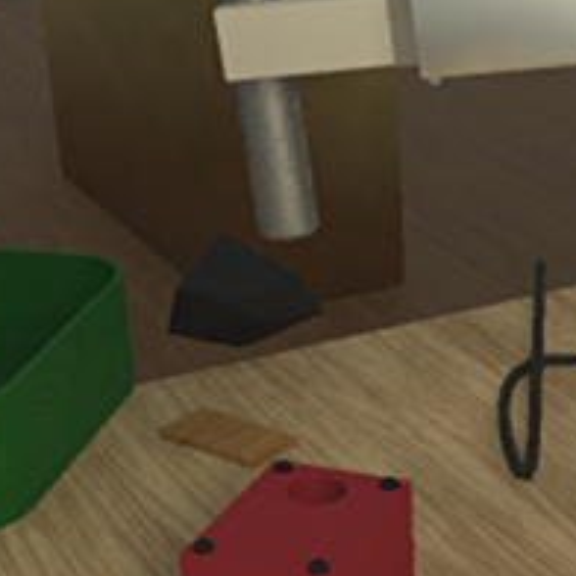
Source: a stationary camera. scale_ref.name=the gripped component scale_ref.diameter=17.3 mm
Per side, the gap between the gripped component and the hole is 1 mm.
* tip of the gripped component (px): [290, 233]
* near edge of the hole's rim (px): [317, 505]
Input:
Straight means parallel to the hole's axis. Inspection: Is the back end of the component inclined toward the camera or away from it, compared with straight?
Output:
The back end is inclined 4° away from the camera.
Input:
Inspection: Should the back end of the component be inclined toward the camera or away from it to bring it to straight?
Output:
The back end should be inclined 4° toward the camera.
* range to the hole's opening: 52.2 cm
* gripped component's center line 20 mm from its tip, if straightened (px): [285, 166]
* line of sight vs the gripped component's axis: 75 degrees
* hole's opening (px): [316, 490]
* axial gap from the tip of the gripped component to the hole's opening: 86.0 mm
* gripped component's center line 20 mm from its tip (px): [278, 165]
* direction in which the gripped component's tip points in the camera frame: [0.11, 0.90, 0.41]
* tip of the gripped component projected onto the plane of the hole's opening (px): [307, 496]
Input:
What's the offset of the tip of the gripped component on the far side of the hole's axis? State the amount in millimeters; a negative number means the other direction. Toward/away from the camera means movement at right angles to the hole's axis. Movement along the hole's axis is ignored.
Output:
-3.2
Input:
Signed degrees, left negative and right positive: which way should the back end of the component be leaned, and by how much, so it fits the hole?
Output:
+6°
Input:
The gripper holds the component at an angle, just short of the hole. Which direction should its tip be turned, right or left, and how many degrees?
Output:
Left, 6 degrees
